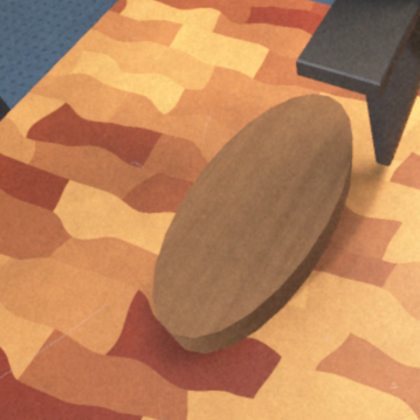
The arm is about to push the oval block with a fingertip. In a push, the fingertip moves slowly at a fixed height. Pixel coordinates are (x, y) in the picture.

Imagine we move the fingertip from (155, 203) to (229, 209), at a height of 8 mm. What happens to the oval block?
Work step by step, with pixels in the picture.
In the picture, it goes mostly right.
The center of mass is at (264, 209).
The push's line passes through the center of mass.
Pushing right, through the center of mass, slides it with almost no turn.
Answer: It slides along with almost no turn.
